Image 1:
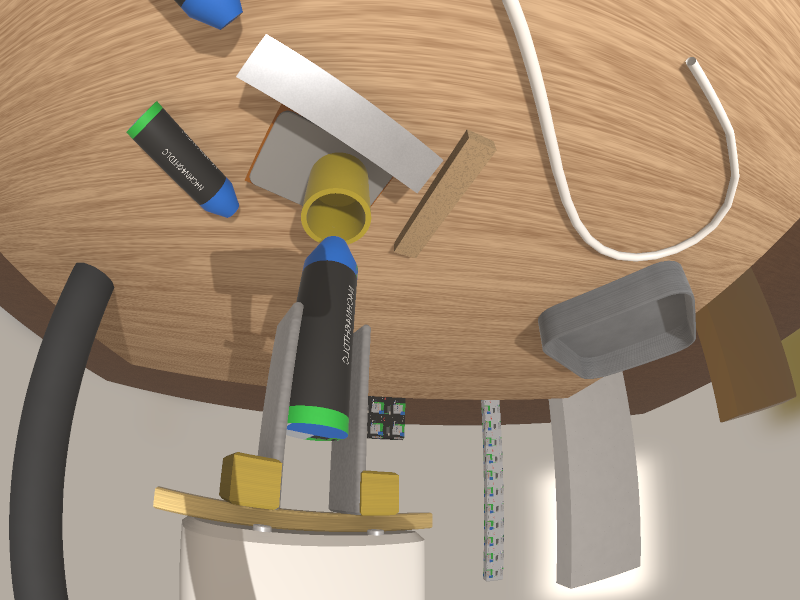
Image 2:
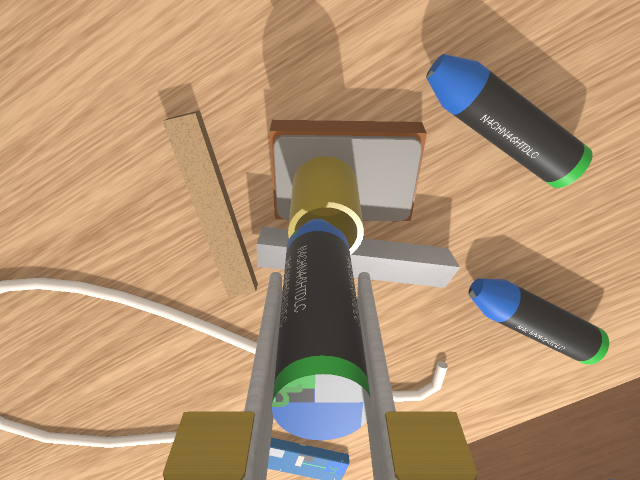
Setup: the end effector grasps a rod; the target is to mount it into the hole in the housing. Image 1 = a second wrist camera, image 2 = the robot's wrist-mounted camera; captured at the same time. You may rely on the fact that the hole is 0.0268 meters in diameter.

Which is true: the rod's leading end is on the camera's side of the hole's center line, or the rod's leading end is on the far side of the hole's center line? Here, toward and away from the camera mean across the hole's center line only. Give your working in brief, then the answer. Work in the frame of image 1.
Image 1: leading end at (334, 245), hole at (336, 218)
Image 2: leading end at (317, 231), hole at (325, 233)
Let g be the gap along the axis, d the offset away from image 1's camera, and s the offset to the right in image 1
s ≈ -0.1 mm
In image 1 it looks 11.9 mm out along the axis: 0.56 g + 0.83 d = 11.9
In image 2 it looks -0.8 mm out along the axis: 0.61 g - 0.72 d + 0.32 s = -0.8
Solving: g = 8.7 mm, d = 8.5 mm
Answer: Far side
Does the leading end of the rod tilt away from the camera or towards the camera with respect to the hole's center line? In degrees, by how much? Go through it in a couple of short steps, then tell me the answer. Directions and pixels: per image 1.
Leading end at (334, 245)
50 mm back along its center line: (320, 344)
If it were straight, that would be at (331, 336)
The difference has a component of 9.5 px away from the camera
At about 1.65 px/mm, that's 9.5 / 1.65 = 5.8 mm
Its back end leans asin(5.8 / 50) = 7° that way, so its leading end points towards the camera
Answer: Towards, 7 deg
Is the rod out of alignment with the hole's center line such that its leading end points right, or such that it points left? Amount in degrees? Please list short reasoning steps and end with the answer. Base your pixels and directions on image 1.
Leading end at (334, 245)
50 mm back along its center line: (320, 344)
If it were straight, that would be at (331, 336)
The difference has a component of 10.4 px left
At about 2.82 px/mm, that's 10.4 / 2.82 = 3.7 mm
Its back end leans asin(3.7 / 50) = 4° that way, so its leading end points right
Answer: Right, 4 deg
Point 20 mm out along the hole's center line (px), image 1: (334, 246)
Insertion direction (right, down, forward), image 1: [-0.11, -0.74, 0.67]
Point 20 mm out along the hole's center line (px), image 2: (326, 265)
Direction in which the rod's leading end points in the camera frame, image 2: [-0.02, -0.51, 0.86]
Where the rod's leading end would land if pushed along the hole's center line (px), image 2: (317, 218)
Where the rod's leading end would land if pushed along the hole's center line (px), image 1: (334, 233)
